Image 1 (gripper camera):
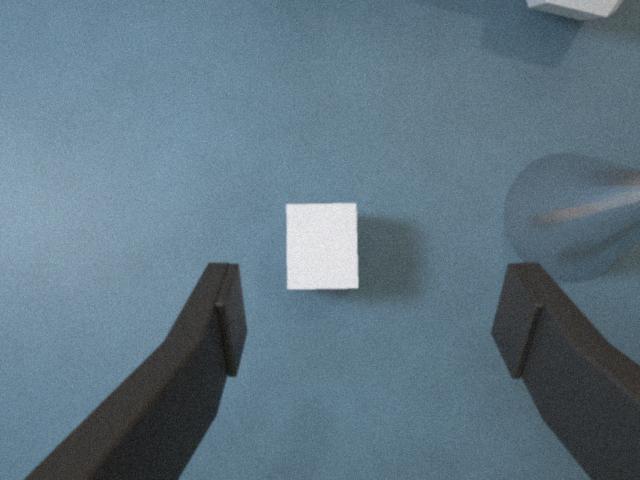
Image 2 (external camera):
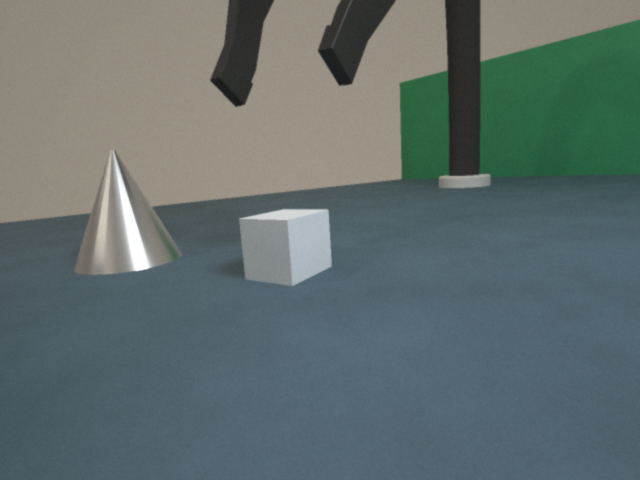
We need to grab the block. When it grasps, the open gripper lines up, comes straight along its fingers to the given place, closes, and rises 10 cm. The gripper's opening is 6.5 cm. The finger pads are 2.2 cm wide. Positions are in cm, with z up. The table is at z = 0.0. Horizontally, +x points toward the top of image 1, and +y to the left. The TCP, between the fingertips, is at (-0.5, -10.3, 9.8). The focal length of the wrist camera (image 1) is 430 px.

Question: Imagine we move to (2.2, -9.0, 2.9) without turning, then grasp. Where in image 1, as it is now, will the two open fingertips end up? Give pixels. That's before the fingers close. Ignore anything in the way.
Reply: (248, 224) and (402, 224)

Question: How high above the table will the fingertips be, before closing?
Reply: 2.9 cm

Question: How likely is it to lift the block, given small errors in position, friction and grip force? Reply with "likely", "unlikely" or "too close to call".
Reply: likely

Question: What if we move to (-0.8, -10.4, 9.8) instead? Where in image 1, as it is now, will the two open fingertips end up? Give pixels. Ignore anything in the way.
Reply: (250, 310) and (506, 311)

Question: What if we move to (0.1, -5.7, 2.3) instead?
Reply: (174, 275) and (323, 275)

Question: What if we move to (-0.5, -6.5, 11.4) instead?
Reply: (62, 302) and (355, 303)

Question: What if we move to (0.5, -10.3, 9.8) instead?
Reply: (244, 258) and (496, 258)

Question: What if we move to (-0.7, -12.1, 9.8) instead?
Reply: (316, 306) and (574, 307)

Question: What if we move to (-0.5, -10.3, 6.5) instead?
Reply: (263, 293) and (459, 293)

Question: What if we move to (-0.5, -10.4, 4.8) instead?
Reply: (273, 291) and (448, 291)
